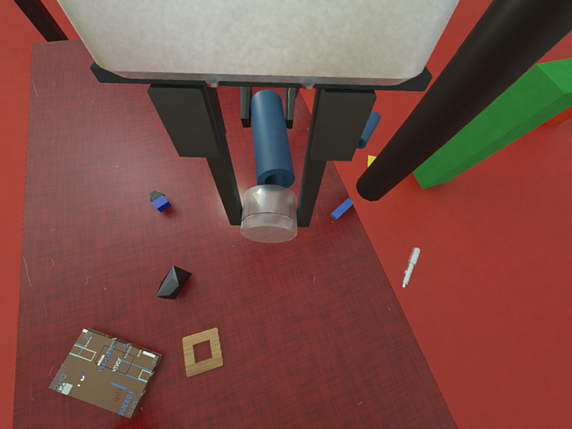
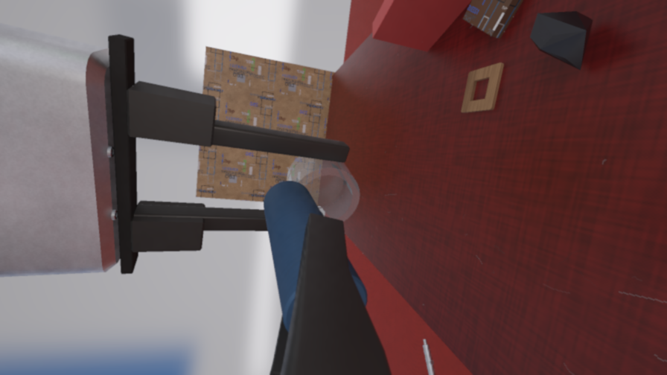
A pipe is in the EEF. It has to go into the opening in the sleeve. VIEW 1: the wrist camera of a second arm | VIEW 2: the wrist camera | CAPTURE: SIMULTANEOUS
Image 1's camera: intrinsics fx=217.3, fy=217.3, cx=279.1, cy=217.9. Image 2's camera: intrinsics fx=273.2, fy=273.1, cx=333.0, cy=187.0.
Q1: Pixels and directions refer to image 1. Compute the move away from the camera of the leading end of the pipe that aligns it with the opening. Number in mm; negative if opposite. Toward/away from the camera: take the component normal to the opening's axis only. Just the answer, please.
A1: 24.5
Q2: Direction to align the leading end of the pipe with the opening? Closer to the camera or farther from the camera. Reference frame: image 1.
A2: Farther
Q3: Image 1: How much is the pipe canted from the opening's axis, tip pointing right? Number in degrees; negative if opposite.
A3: 7
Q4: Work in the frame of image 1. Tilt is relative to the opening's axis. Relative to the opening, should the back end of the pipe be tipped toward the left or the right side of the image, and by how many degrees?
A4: Toward the right side, 7 degrees
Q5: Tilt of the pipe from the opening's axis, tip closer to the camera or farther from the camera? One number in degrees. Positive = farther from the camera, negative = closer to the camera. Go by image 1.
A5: -3
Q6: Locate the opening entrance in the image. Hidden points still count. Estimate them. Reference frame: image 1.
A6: [270, 198]
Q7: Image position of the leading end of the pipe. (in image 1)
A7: [276, 181]
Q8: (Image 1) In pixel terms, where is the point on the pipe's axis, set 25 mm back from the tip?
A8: [272, 155]
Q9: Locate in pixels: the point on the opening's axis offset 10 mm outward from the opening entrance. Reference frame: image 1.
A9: [270, 188]
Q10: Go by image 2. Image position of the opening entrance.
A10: [326, 199]
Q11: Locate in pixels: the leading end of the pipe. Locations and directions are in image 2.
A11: [287, 203]
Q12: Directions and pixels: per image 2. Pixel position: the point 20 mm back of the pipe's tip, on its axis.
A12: [293, 217]
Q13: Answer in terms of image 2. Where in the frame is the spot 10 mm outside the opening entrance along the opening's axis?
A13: [329, 208]
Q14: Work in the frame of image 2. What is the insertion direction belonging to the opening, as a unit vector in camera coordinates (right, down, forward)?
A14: [-0.22, -0.47, 0.85]
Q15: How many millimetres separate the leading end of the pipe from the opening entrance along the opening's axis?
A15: 2.2 mm
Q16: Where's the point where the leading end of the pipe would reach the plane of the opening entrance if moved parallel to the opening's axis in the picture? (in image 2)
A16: [287, 201]
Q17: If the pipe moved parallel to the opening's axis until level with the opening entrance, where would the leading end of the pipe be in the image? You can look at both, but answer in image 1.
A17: [275, 183]
